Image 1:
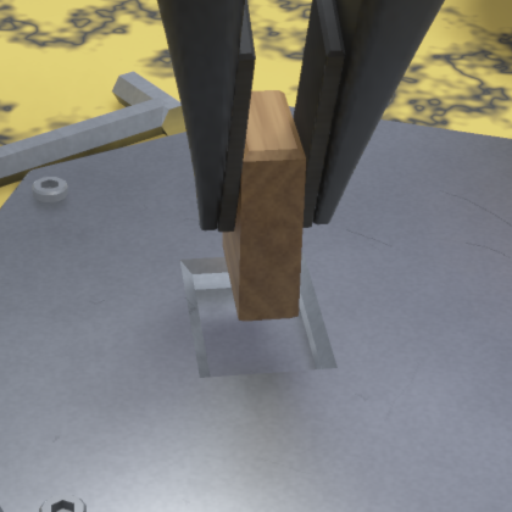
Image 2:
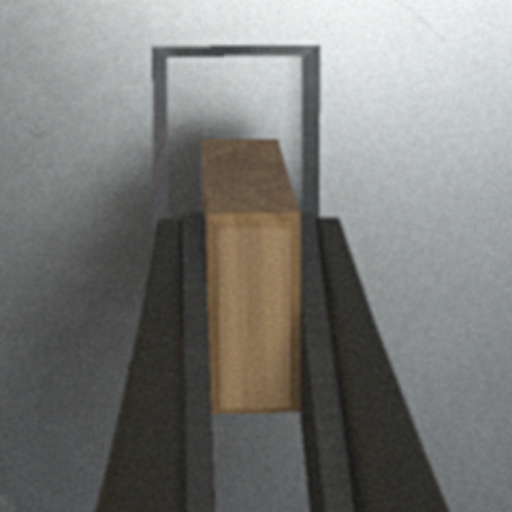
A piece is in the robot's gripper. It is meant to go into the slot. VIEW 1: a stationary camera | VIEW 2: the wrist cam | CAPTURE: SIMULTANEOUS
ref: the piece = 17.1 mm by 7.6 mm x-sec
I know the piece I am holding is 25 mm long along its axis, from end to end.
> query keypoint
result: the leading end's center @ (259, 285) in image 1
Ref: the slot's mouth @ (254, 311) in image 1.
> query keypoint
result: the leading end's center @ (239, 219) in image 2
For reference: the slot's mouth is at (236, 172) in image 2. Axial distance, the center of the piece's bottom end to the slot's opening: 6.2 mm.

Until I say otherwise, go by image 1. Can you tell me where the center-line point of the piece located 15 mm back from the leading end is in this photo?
(262, 186)
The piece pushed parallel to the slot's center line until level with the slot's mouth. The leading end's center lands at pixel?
(257, 324)
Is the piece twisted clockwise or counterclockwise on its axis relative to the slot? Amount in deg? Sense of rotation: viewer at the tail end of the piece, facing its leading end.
0°
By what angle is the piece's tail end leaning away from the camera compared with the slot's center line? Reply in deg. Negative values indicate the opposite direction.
0
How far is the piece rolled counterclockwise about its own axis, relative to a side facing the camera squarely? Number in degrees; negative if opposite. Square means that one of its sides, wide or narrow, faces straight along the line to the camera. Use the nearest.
9
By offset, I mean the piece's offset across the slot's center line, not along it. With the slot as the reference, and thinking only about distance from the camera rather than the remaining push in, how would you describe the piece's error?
Closer to the camera than the target
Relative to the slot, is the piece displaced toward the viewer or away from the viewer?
Toward the viewer
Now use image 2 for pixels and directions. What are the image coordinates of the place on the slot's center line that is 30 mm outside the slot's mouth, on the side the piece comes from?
(253, 279)
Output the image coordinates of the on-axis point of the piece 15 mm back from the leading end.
(248, 275)
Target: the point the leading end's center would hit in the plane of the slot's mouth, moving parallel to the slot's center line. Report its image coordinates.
(236, 200)
